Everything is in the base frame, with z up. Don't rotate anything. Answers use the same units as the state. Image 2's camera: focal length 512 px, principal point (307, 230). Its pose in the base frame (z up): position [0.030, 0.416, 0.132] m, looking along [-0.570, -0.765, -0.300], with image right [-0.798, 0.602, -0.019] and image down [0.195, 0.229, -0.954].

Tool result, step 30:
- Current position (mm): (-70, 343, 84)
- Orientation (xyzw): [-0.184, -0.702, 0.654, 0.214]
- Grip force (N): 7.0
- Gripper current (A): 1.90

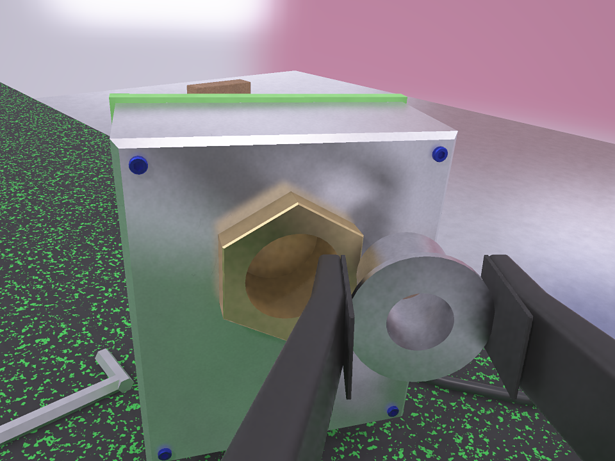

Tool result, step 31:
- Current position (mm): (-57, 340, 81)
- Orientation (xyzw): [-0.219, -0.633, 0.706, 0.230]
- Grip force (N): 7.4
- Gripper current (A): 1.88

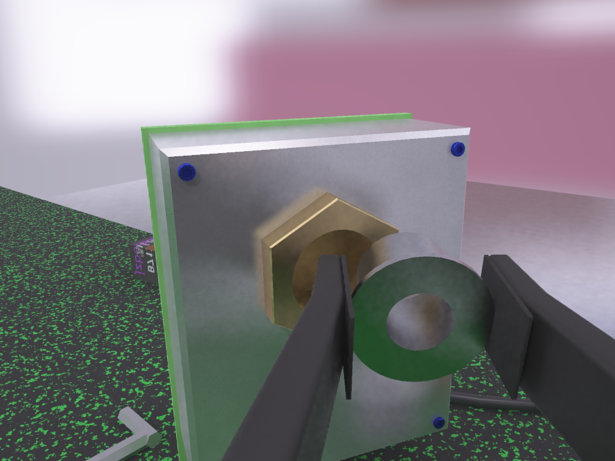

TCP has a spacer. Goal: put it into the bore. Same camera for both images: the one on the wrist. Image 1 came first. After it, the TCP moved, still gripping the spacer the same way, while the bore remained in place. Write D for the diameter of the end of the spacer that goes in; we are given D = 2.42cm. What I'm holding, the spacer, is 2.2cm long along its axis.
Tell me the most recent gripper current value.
1.88 A
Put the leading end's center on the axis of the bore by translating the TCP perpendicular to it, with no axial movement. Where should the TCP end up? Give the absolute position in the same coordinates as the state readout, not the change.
(-42, 336, 81)
